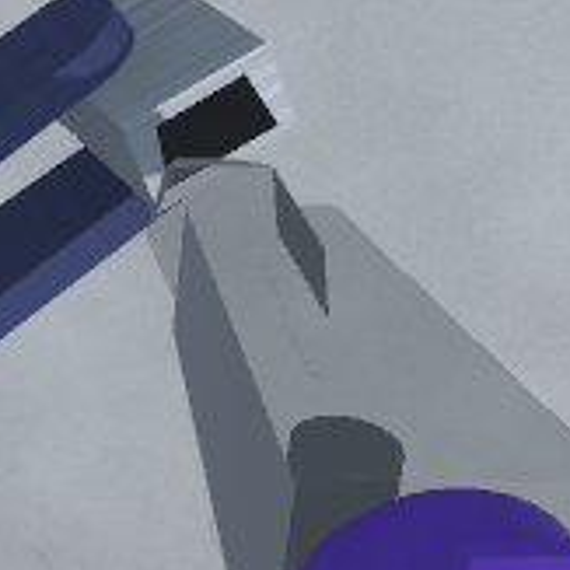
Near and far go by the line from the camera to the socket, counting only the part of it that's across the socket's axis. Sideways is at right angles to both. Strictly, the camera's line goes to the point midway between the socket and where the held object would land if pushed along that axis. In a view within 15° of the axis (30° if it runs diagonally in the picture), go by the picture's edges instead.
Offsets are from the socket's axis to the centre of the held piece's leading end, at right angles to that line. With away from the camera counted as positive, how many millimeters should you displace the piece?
2 mm
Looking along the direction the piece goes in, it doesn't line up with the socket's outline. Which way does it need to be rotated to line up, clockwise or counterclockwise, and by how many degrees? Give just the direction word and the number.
counterclockwise 26
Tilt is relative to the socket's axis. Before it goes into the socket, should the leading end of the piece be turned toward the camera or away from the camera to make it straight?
toward
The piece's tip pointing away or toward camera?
away
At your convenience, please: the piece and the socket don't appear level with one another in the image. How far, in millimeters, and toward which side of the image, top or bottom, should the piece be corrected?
Toward the top, 4 mm
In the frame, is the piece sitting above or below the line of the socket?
Below
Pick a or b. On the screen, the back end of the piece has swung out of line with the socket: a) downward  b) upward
a
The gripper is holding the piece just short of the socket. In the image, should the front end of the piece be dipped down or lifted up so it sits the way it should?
down
